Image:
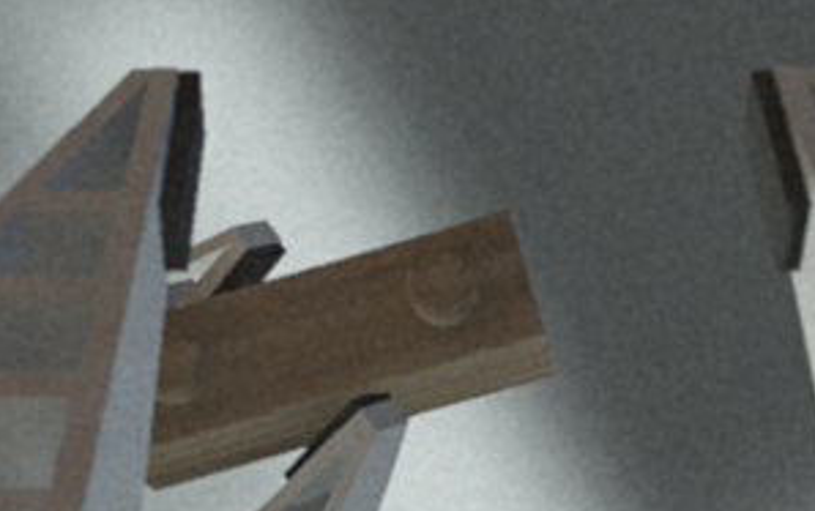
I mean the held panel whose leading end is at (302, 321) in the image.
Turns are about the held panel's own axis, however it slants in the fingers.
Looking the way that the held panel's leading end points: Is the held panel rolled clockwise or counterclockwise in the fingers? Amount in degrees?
20° counterclockwise

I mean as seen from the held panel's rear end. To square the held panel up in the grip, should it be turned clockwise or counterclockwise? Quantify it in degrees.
20° clockwise
